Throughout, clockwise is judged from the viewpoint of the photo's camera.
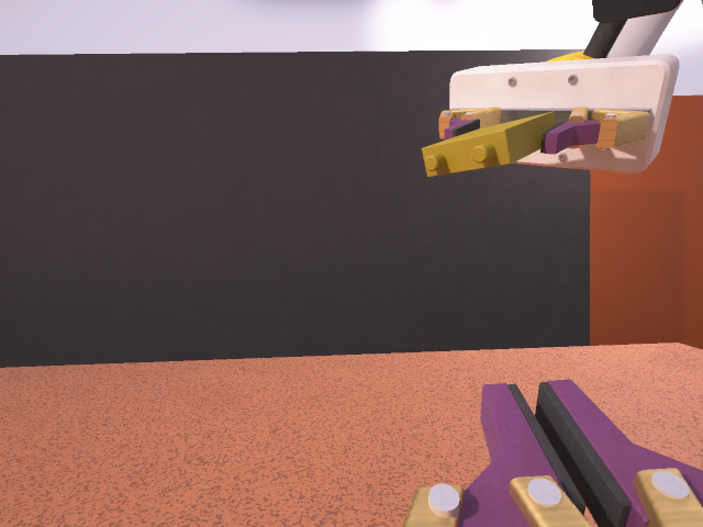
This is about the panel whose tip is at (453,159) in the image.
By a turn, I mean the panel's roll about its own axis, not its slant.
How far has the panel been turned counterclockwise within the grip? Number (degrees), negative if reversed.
14
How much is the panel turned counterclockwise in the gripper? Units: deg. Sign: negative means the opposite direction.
14
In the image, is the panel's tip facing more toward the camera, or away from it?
Toward
